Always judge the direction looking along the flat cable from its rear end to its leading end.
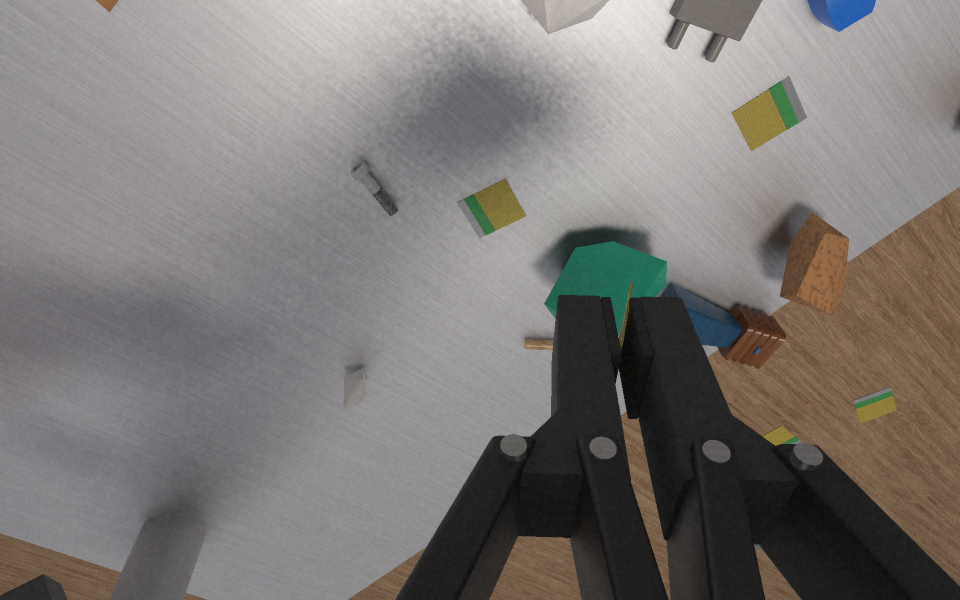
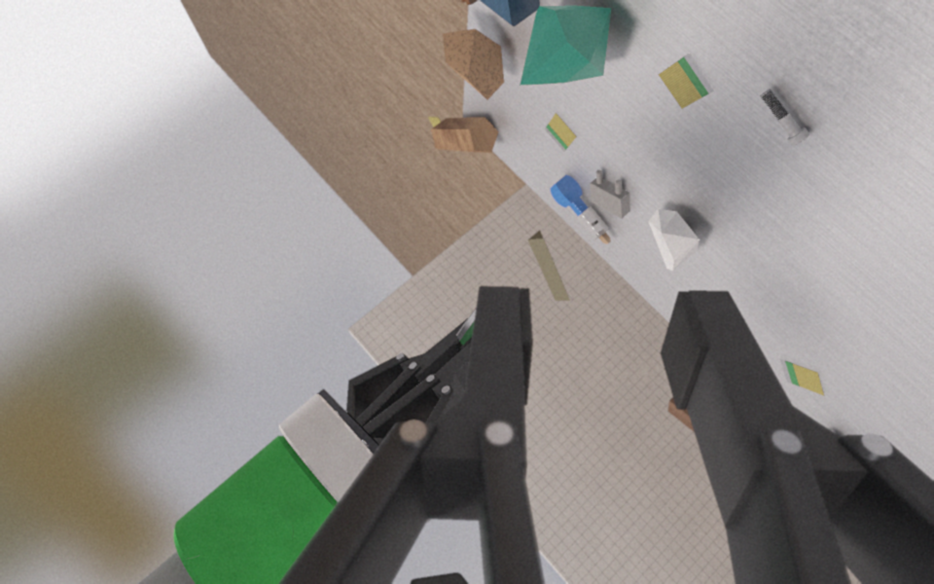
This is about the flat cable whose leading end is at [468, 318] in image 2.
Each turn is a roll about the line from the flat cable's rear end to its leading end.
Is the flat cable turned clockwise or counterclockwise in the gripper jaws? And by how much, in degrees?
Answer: clockwise, 15 degrees
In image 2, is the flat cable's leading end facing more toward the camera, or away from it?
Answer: toward
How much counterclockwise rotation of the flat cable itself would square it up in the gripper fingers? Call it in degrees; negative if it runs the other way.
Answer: 15
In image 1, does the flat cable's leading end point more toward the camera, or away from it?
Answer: away
